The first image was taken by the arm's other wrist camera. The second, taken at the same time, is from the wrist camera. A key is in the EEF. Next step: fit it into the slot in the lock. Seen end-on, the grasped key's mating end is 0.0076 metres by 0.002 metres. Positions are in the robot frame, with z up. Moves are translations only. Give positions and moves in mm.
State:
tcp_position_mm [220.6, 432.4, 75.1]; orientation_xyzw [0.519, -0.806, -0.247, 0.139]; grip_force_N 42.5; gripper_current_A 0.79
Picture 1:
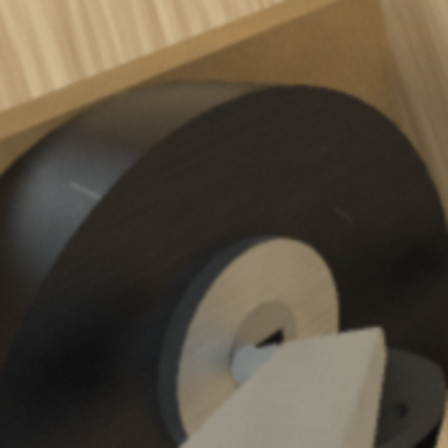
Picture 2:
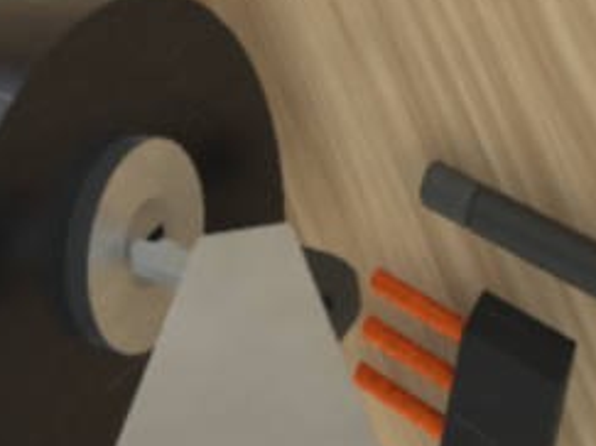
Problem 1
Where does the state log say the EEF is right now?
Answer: [220.6, 432.4, 75.1]
